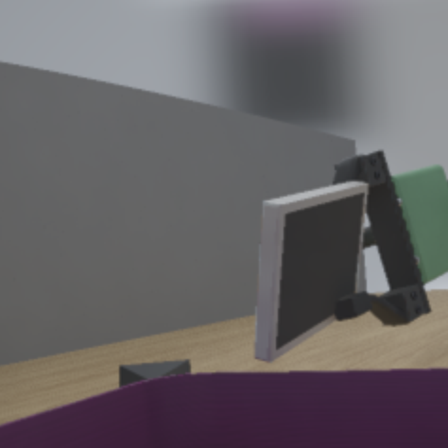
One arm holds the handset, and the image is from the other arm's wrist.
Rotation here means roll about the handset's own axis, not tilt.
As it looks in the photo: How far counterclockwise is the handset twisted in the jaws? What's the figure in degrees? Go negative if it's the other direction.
-24.4
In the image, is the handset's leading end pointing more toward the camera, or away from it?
toward
